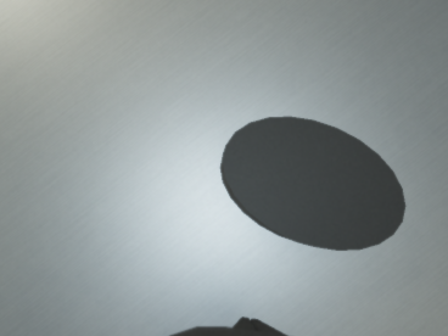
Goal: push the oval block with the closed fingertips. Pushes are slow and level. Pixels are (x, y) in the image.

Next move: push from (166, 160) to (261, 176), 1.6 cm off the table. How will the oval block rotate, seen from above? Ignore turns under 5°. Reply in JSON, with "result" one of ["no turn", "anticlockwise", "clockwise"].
{"result": "no turn"}
